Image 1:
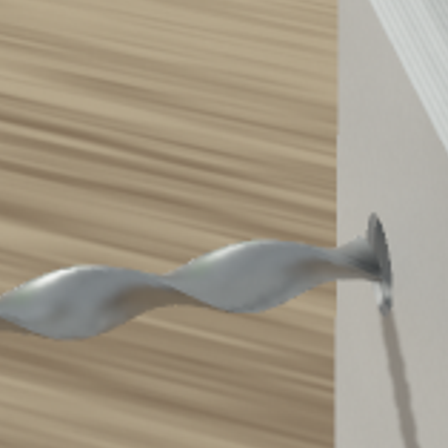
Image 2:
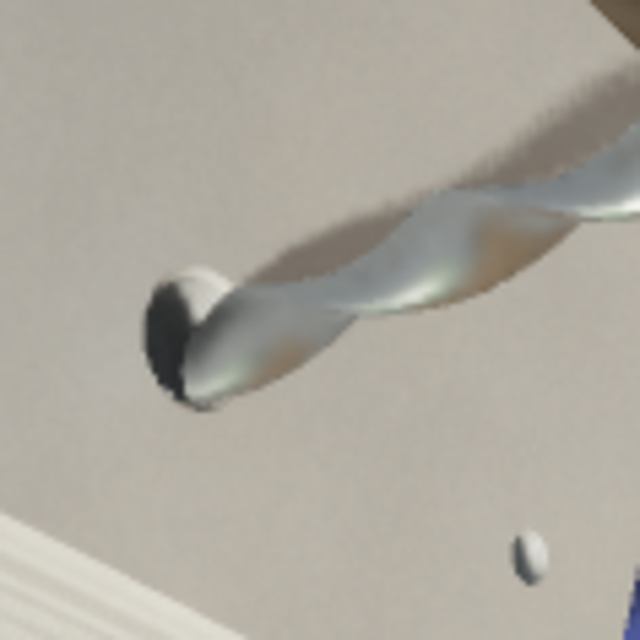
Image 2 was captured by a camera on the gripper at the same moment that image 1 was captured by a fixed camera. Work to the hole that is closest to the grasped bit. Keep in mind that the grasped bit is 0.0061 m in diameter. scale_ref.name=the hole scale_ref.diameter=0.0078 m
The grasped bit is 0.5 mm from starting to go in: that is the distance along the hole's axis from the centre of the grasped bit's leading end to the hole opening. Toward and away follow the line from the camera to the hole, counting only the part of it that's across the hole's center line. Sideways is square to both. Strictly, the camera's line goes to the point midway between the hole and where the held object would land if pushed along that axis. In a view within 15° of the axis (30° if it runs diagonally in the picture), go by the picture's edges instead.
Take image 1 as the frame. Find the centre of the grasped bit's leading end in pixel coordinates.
(369, 259)
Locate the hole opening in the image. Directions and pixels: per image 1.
(379, 265)
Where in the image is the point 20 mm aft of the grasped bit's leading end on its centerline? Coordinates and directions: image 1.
(147, 292)
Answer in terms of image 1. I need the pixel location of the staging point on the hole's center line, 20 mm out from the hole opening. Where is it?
(149, 293)
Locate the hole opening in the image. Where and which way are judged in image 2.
(200, 338)
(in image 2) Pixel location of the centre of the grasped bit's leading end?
(202, 360)
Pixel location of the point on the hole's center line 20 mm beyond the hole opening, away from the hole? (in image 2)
(465, 262)
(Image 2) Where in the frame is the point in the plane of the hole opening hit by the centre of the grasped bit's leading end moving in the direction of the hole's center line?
(196, 362)
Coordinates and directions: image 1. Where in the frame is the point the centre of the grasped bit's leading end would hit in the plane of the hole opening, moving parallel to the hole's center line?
(375, 258)
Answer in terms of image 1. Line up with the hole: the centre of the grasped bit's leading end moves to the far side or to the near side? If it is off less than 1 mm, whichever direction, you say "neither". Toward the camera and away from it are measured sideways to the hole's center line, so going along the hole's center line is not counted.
Near side
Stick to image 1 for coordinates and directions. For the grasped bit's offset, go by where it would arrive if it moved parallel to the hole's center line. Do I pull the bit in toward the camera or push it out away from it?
Pull it in toward the camera, 1.4 mm.
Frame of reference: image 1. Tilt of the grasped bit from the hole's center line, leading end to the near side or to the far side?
Far side
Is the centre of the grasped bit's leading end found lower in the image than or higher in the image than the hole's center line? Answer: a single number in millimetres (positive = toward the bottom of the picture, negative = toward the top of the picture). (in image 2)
1.3
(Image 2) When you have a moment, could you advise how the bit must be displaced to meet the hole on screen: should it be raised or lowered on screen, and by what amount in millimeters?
Raised, 1.3 mm
